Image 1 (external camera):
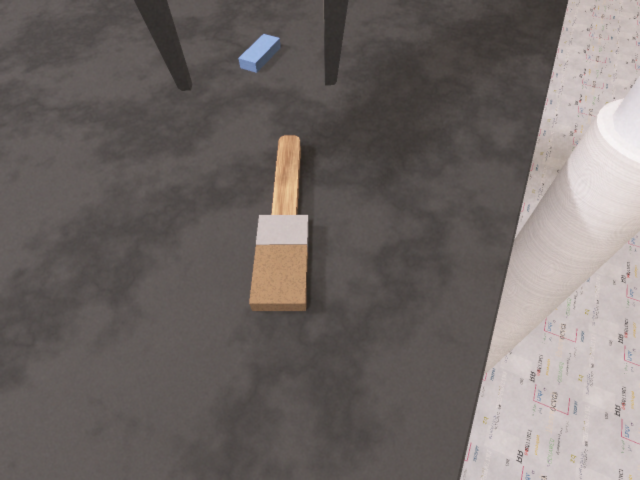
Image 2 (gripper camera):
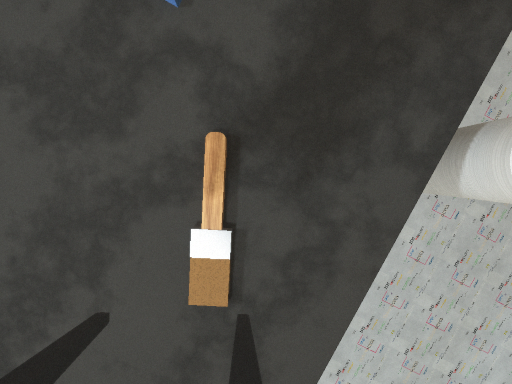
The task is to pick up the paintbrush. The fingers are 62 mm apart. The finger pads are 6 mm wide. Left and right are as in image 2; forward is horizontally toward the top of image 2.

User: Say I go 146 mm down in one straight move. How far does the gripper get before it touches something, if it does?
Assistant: About 135 mm
